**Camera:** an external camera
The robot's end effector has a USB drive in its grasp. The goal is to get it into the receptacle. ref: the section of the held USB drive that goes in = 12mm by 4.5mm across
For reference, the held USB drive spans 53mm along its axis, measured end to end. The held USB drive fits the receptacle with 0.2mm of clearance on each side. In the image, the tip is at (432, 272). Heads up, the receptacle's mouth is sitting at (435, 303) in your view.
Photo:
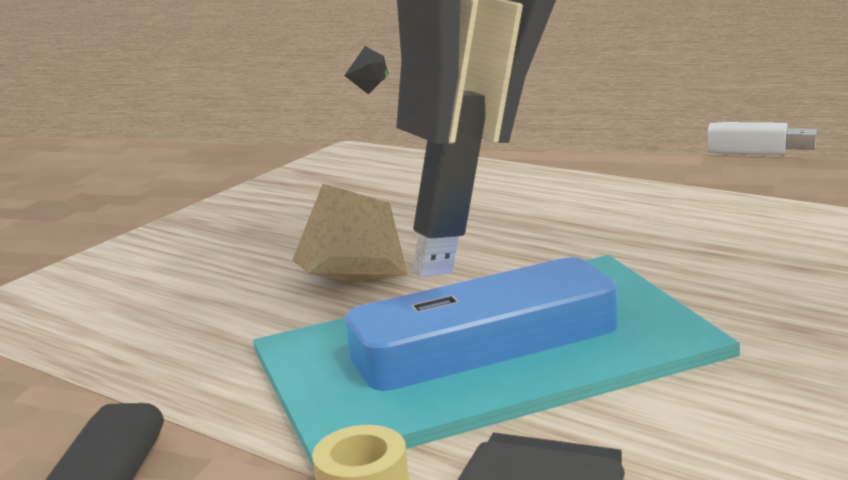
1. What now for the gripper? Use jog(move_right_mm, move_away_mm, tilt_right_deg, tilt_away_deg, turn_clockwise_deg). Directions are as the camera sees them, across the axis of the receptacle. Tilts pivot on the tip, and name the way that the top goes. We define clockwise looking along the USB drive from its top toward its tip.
jog(-0.1, 0.1, -14, -5, 19)
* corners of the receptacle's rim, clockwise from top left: (412, 305), (451, 295), (457, 302), (418, 311)
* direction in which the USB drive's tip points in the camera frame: [-0.15, 0.95, 0.28]
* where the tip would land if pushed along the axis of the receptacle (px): (435, 303)
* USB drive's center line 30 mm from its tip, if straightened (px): (422, 174)
